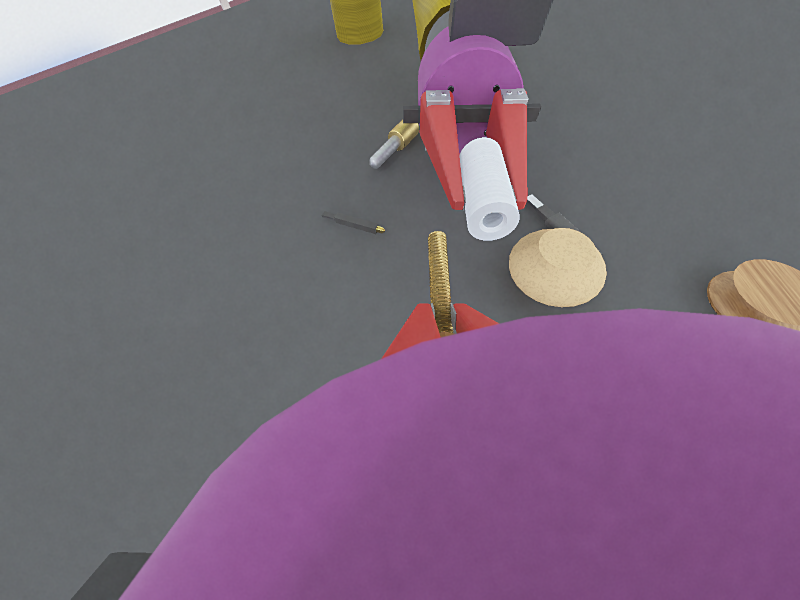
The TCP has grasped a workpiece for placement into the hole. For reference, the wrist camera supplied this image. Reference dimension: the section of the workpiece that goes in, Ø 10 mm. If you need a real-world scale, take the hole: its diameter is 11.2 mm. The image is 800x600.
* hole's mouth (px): (493, 222)
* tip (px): (437, 236)
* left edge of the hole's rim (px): (482, 224)
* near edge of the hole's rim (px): (492, 215)
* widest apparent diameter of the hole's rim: 21 px
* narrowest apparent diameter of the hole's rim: 14 px
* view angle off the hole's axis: 44 degrees
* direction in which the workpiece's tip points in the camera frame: [0.02, -0.88, 0.48]
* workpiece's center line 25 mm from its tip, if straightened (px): (439, 273)
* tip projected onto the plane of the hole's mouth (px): (436, 220)
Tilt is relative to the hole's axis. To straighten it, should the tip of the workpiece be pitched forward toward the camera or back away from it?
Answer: The tip should be pitched back away from the camera.
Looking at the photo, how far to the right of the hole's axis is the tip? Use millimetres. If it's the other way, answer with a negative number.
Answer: -30.7
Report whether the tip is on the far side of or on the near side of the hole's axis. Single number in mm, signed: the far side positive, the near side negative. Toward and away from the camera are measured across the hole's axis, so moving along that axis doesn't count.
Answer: -9.9
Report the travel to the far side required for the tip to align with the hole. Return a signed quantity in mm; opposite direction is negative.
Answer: 9.9
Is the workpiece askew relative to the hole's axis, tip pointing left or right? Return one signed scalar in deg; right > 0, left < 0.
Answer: 1
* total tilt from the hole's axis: 5 degrees
